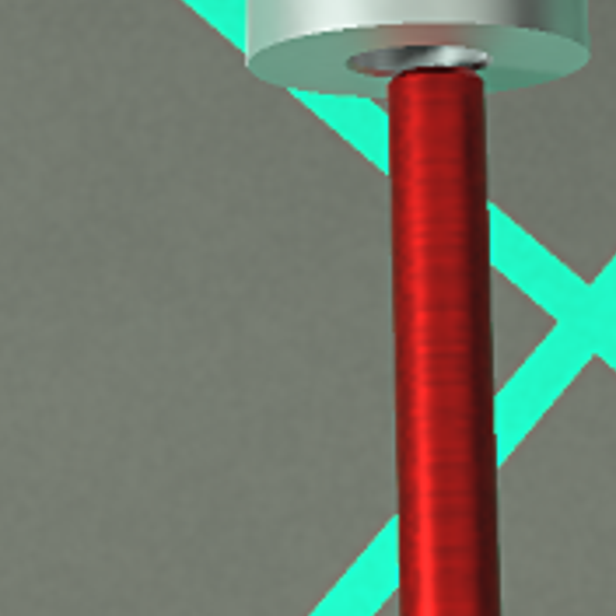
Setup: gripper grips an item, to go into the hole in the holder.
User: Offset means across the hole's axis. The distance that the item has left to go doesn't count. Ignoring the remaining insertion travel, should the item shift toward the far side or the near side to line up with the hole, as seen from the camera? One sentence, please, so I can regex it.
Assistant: It should shift toward the near side.

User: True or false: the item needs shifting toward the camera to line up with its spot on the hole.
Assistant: True

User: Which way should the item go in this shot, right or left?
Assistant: It should go left.

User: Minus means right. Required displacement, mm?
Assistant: 0.8 mm

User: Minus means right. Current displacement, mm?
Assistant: -0.8 mm
